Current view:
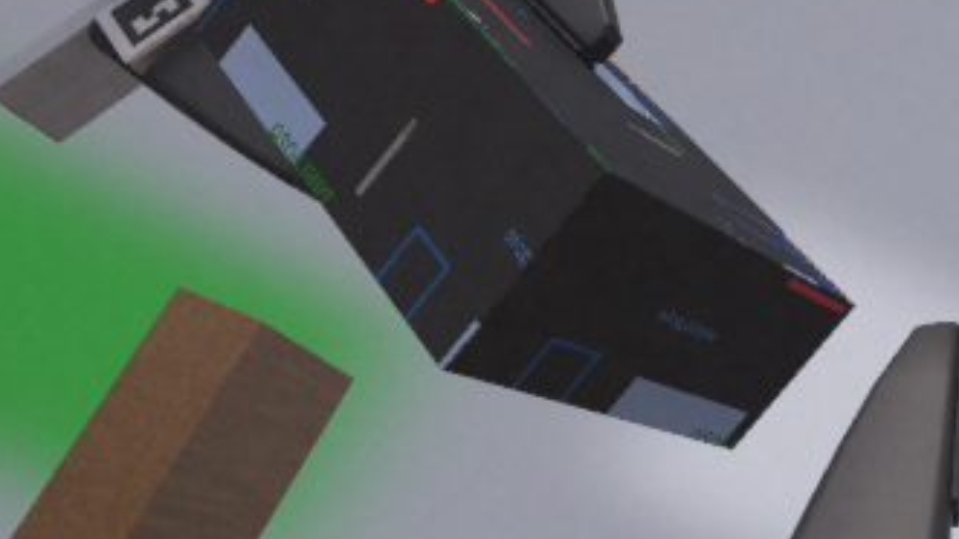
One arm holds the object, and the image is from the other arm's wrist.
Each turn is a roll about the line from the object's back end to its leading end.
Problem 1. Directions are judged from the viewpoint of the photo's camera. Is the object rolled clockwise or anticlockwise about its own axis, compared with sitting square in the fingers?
Anticlockwise
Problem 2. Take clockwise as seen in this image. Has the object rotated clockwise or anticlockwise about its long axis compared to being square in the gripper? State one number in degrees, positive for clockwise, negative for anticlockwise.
-16
